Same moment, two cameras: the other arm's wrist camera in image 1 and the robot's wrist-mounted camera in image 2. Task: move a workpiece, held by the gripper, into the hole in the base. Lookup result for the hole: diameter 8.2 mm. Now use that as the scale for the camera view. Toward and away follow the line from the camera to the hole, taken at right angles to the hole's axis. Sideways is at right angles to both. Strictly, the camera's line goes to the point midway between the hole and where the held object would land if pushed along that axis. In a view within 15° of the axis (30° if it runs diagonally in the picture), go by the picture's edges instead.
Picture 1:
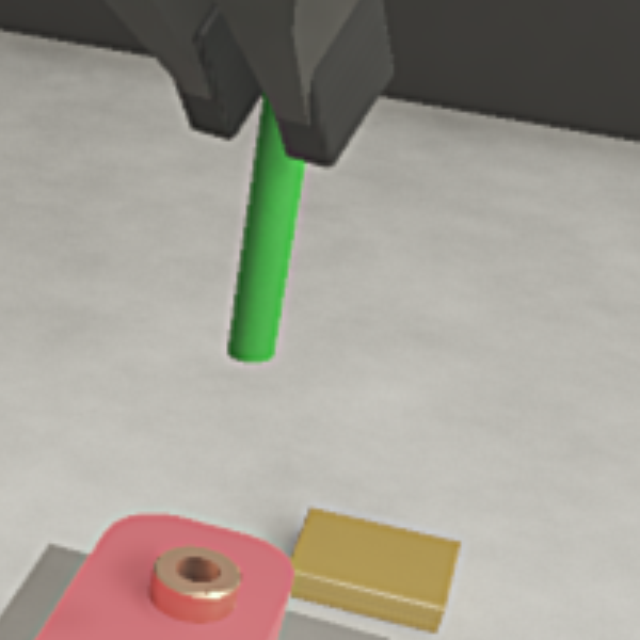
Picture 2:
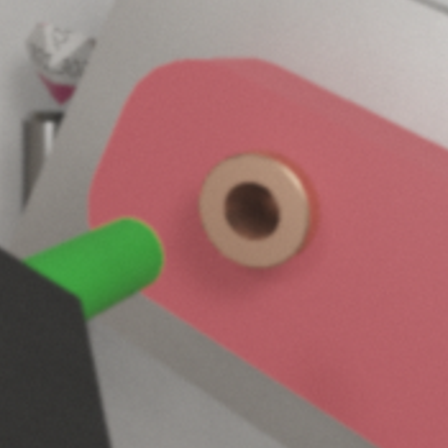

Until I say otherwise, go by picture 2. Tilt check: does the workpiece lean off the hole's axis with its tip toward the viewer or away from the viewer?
toward
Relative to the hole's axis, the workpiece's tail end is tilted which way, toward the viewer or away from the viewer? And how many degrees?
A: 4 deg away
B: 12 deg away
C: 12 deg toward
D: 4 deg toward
A
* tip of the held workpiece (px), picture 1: (250, 353)
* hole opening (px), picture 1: (197, 569)
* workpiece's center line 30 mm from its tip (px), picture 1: (277, 174)
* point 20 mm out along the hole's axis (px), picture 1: (218, 479)
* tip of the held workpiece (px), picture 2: (131, 253)
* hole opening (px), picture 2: (251, 210)
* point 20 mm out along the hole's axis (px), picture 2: (207, 230)
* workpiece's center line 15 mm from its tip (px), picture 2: (68, 284)
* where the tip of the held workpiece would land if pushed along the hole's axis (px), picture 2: (246, 205)
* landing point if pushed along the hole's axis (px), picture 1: (200, 567)
